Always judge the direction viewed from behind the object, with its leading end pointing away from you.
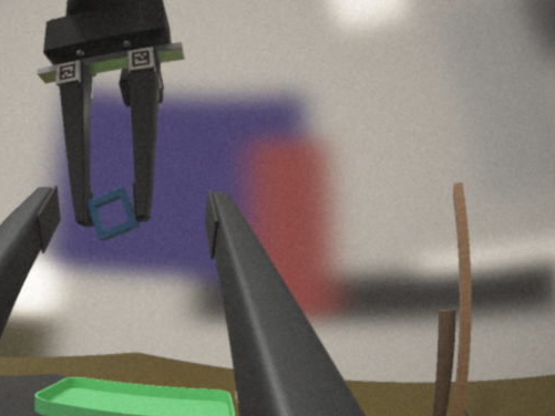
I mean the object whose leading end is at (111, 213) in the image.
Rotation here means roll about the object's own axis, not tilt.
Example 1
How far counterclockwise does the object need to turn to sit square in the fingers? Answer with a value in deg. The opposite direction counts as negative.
17
